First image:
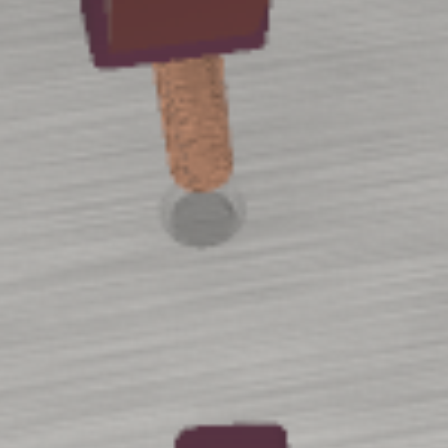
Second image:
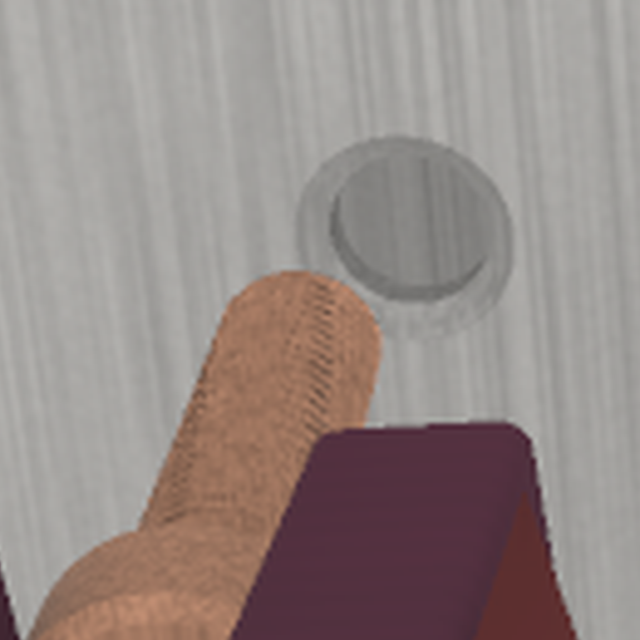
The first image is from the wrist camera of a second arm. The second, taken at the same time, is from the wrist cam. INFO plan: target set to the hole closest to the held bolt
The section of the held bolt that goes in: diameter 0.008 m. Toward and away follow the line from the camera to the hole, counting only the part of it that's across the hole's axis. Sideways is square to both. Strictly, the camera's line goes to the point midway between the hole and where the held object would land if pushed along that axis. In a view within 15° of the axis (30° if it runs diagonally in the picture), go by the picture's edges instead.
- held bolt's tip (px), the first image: (201, 168)
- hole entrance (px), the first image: (202, 210)
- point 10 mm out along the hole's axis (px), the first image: (197, 165)
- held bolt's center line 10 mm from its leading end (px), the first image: (194, 113)
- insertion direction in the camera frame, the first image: [0.00, 0.42, 0.91]
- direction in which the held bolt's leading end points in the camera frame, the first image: [0.02, 0.49, 0.87]
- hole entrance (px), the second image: (405, 240)
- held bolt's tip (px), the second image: (300, 343)
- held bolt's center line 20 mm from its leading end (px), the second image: (245, 516)
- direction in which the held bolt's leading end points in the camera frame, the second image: [-0.11, -0.40, 0.91]
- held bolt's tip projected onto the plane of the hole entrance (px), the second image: (349, 248)
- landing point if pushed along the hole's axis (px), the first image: (208, 228)
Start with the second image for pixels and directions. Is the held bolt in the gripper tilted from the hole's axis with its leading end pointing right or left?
left
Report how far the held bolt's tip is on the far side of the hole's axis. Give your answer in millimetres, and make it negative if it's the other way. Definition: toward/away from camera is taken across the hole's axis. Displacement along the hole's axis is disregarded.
1.8
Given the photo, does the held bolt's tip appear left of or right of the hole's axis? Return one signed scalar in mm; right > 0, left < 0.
-2.3
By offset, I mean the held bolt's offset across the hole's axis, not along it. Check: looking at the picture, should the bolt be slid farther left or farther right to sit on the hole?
Farther right
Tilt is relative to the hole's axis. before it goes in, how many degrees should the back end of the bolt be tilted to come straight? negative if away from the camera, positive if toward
-2°
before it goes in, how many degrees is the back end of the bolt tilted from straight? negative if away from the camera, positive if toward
+2°
